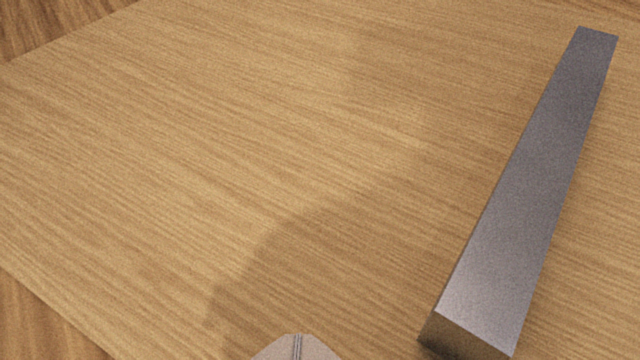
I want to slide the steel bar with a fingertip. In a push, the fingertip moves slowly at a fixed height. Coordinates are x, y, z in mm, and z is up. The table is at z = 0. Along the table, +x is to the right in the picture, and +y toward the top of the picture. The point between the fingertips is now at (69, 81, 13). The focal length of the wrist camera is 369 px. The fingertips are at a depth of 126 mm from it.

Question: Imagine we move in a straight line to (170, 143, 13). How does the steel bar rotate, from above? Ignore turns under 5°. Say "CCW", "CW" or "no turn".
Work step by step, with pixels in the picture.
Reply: The push goes from (298, 339) to (525, 199).
In the picture, it goes mostly right.
The center of mass is at (544, 148).
The push's line passes below the center of mass.
Pushing right, below the center of mass, turns it counterclockwise.
Answer: CCW
